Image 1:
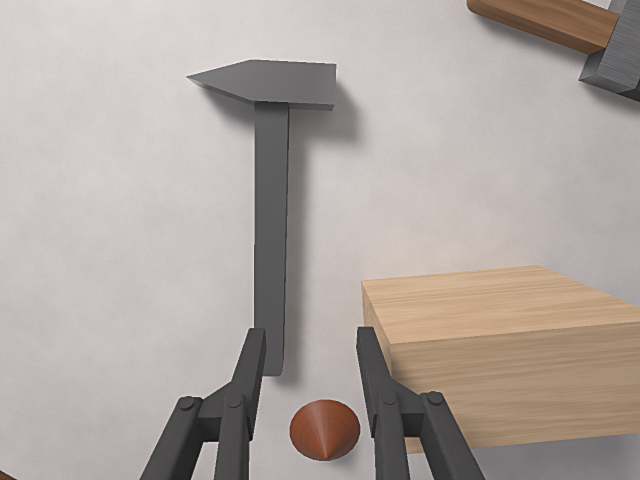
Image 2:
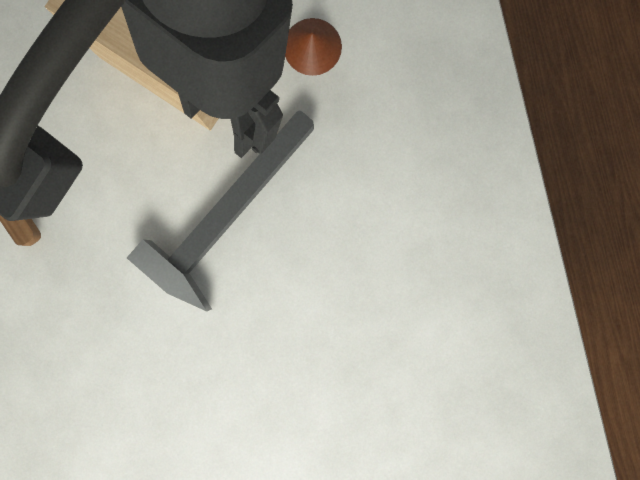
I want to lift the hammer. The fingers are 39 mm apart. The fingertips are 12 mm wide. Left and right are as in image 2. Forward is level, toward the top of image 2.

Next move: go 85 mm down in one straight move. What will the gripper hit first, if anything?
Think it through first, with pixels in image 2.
Path of the gripper's tip: (218, 130) to (238, 156)
Height above the table: 85 mm to 0 mm
After 27 mm, a finger hits the block at (192, 84).
Answer: The block
